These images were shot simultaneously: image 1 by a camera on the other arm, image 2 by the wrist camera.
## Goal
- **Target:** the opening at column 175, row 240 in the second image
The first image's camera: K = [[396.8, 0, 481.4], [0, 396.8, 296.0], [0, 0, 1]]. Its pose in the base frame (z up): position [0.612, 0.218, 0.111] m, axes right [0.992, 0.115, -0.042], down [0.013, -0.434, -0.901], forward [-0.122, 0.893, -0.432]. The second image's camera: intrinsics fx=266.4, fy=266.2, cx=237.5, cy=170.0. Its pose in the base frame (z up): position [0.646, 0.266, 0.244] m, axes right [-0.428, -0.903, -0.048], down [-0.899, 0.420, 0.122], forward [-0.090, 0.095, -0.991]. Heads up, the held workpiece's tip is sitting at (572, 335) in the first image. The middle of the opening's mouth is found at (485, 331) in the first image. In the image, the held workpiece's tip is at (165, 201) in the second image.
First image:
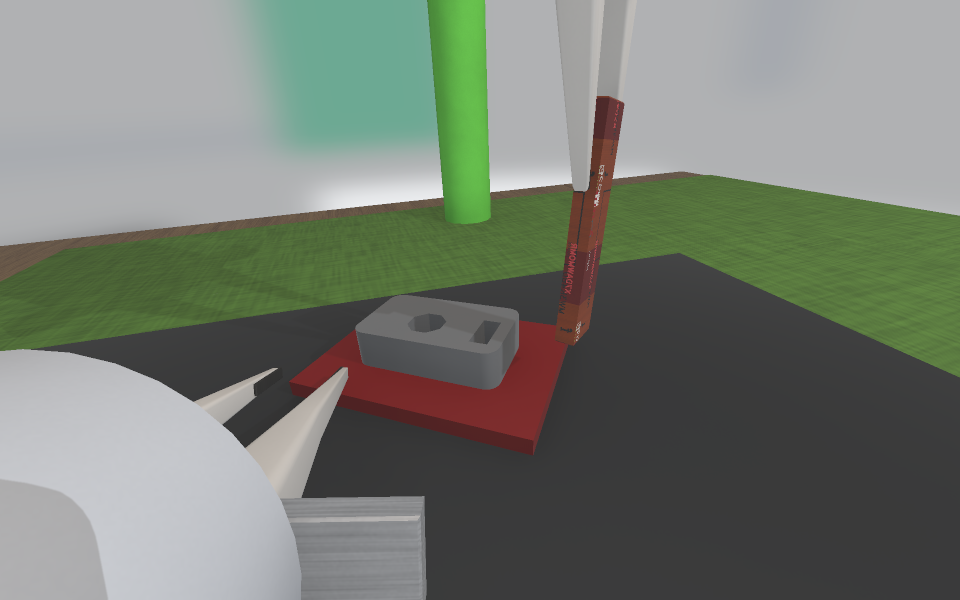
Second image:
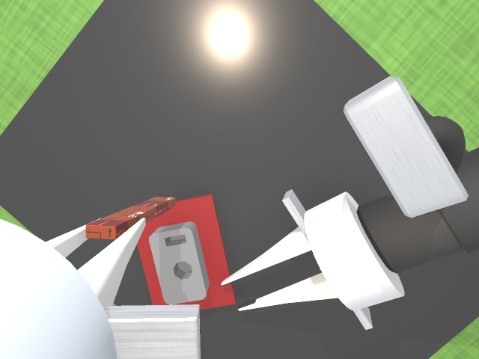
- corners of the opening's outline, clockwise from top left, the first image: (484, 320), (501, 322), (487, 344), (468, 341)
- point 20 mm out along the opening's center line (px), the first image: (483, 288)
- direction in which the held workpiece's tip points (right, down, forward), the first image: [-0.05, 0.93, 0.36]
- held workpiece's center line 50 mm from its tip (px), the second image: (132, 217)
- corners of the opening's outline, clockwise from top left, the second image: (164, 238), (184, 234), (186, 243), (166, 246)
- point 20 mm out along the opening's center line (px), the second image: (168, 250)
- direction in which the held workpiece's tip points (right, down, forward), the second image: [0.16, -0.09, 0.98]
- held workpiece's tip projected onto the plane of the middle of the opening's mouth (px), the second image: (167, 200)
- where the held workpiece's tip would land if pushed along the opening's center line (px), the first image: (571, 347)

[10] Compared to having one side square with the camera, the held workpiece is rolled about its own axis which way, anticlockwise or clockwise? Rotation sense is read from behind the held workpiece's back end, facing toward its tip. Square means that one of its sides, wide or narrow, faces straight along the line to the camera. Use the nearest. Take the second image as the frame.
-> clockwise

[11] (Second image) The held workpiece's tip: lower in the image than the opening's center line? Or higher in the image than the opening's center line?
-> higher

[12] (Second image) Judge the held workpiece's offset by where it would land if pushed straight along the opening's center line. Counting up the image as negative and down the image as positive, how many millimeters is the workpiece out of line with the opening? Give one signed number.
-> -35.8 mm

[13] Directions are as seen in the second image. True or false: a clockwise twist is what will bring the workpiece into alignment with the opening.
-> False

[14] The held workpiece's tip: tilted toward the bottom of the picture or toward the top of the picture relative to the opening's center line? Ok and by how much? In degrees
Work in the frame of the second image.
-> down, 2°

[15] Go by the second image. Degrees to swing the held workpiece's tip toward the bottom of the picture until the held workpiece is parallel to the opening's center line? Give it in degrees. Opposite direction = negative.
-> -2
